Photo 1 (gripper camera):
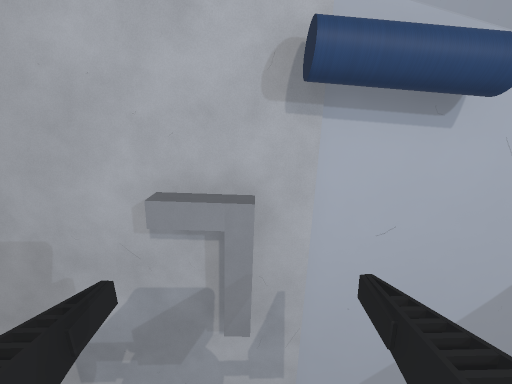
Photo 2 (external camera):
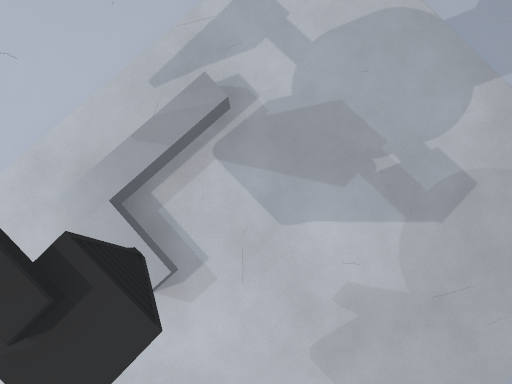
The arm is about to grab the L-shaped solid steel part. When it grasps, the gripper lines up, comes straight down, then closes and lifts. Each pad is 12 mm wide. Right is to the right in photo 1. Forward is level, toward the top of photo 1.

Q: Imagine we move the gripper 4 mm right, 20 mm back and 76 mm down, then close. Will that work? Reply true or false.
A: true

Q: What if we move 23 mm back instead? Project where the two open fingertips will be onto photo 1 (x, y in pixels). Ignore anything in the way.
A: (123, 333) and (352, 327)

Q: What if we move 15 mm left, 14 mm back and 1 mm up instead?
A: (86, 319) and (322, 314)
